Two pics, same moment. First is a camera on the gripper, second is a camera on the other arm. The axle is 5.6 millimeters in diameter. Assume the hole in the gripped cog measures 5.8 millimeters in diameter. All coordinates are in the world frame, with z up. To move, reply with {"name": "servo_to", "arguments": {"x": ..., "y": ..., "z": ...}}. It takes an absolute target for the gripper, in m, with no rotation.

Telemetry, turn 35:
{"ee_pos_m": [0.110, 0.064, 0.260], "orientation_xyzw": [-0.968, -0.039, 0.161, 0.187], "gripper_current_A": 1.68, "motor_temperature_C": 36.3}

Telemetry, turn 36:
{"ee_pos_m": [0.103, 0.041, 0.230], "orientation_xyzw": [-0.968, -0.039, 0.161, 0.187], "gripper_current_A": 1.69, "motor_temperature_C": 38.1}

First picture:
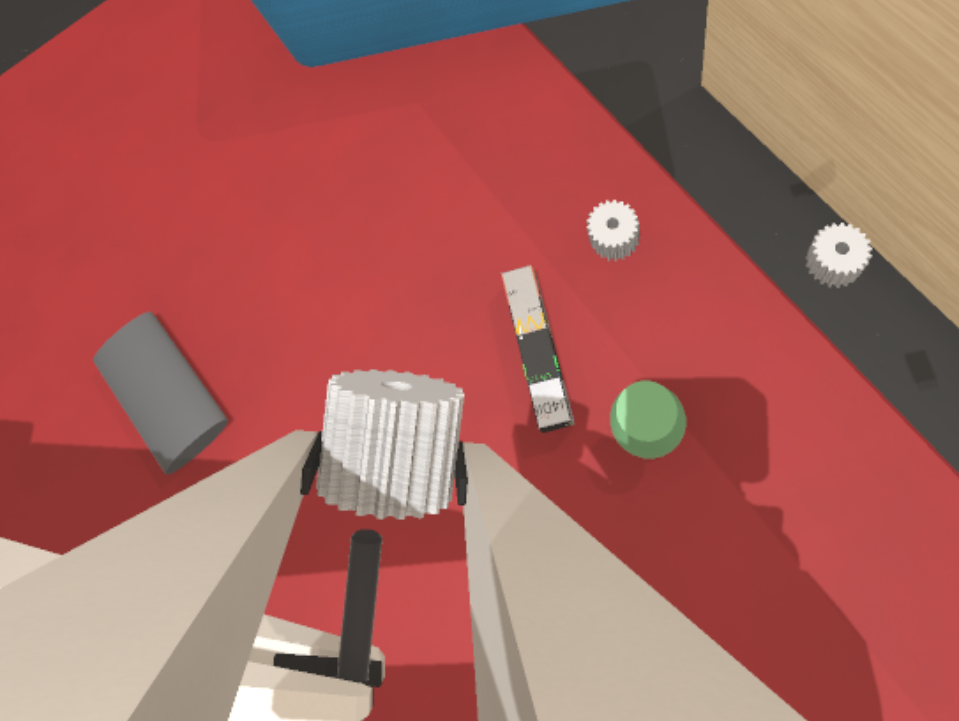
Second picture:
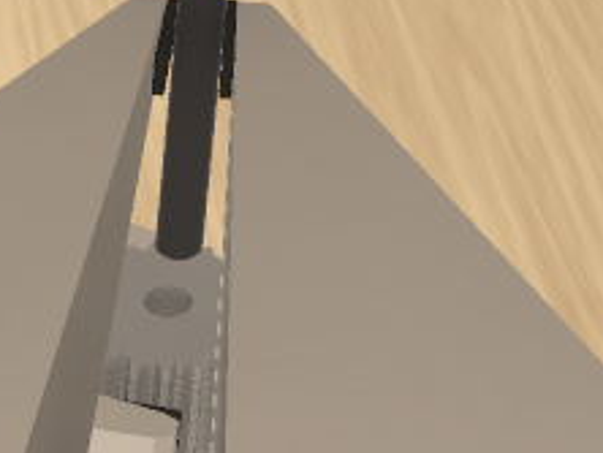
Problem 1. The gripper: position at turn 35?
[0.110, 0.064, 0.260]
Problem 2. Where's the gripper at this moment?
[0.103, 0.041, 0.230]
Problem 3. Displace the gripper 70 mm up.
{"name": "servo_to", "arguments": {"x": 0.103, "y": 0.041, "z": 0.300}}
